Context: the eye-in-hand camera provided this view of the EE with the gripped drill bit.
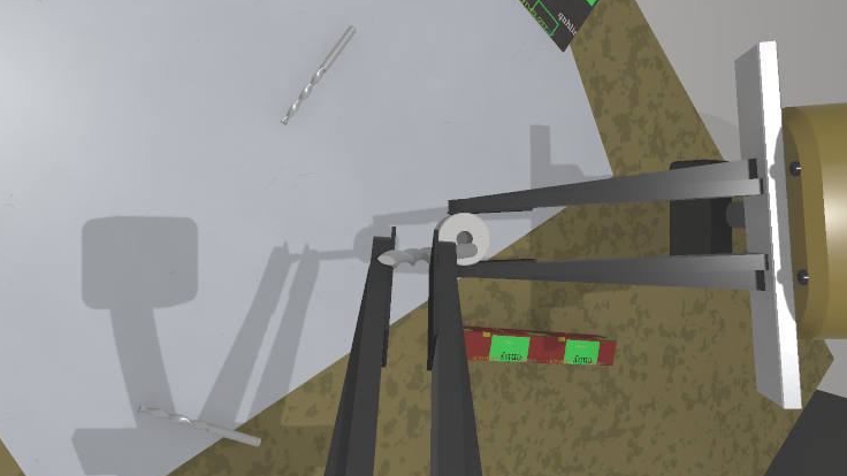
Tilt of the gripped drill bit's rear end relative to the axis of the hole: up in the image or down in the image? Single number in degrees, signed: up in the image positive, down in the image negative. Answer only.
-0.4
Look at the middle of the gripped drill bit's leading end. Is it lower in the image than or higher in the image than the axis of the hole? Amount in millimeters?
3 mm lower
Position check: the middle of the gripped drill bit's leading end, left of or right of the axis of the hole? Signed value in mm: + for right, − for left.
0
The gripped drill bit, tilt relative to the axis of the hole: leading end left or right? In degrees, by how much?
23.6° right
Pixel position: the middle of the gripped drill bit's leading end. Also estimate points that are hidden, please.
(471, 250)
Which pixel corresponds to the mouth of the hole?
(464, 239)
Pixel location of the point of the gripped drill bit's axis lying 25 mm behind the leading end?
(444, 253)
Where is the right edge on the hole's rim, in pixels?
(472, 239)
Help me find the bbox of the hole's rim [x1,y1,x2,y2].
[456, 230, 472, 247]
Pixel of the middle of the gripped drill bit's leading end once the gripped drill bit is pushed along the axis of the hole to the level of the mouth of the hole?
(463, 248)
